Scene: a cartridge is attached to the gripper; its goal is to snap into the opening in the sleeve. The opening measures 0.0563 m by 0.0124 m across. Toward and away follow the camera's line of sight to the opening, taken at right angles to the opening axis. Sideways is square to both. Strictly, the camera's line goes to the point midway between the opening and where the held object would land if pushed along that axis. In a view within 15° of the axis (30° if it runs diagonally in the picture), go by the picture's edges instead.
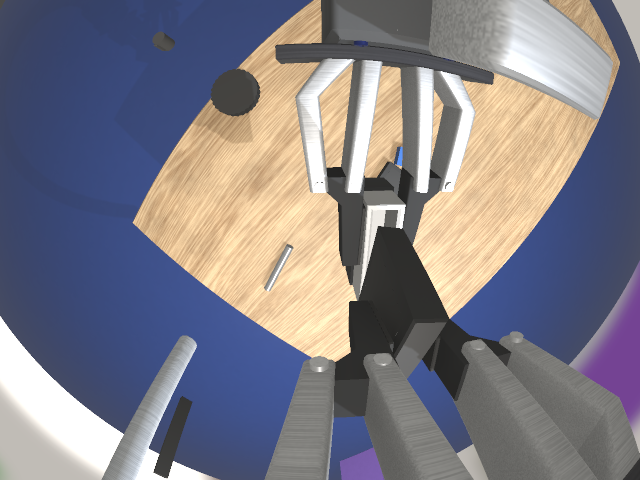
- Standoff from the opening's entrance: 7.5 mm
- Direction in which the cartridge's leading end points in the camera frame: [0.00, -0.53, 0.85]
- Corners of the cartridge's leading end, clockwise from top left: x=378, y=226, x=400, y=229, x=373, y=312, x=355, y=311
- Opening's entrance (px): x=380, y=261

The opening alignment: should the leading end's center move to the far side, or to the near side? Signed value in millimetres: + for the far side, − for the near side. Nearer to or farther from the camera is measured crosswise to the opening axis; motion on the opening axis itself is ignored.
-1.0

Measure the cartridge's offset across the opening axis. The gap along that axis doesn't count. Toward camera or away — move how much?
1.0 mm toward the camera.
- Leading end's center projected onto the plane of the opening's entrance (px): x=372, y=266

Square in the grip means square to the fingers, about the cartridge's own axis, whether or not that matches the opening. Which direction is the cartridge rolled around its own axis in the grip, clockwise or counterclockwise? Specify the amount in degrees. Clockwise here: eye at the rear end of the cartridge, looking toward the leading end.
Clockwise, 7 deg
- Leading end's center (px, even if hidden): x=376, y=275

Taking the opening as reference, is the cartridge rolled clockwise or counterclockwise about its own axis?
Clockwise

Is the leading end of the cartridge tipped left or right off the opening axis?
Right

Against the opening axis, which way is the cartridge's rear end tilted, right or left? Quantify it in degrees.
Left, 4 deg
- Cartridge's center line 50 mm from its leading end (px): x=398, y=363
